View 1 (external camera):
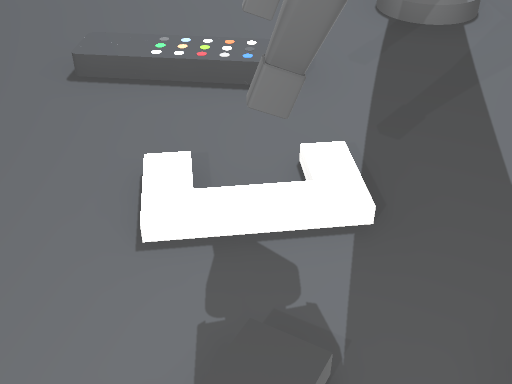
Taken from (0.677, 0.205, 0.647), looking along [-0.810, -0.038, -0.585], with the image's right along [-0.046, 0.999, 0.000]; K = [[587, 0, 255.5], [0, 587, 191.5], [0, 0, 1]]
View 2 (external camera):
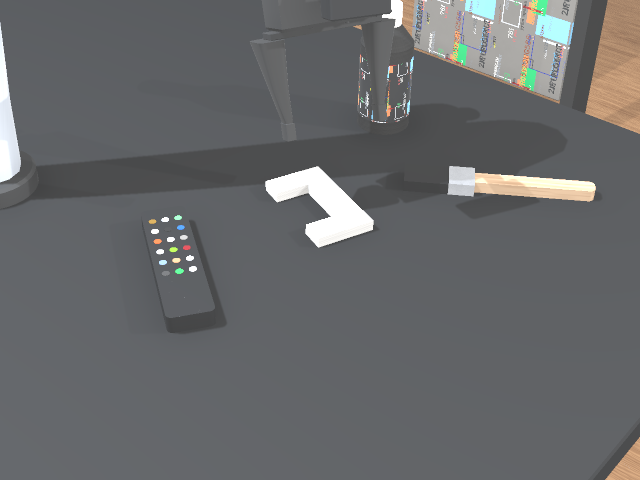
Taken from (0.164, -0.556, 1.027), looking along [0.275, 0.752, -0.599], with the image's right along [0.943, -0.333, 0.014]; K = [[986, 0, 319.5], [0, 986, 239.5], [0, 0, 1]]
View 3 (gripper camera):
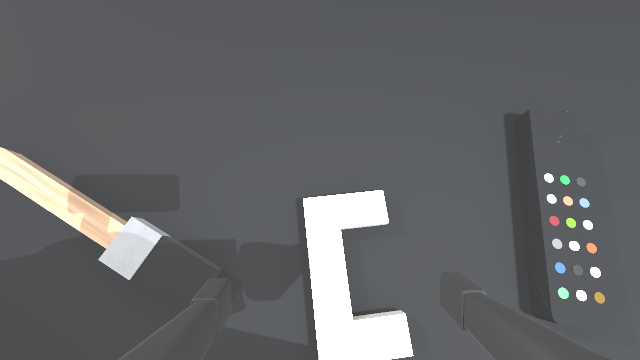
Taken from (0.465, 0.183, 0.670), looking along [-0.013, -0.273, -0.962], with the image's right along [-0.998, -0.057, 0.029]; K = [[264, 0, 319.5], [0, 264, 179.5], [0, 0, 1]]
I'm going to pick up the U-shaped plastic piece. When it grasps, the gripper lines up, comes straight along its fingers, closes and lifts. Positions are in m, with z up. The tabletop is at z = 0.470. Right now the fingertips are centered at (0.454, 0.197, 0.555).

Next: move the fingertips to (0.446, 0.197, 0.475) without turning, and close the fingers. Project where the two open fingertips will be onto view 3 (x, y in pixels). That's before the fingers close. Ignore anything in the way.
(276, 279) and (398, 276)

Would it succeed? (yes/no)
yes

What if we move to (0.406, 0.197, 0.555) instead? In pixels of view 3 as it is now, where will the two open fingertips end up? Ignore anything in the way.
(350, 302) and (553, 295)

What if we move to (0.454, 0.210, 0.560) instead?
(221, 335) and (447, 327)
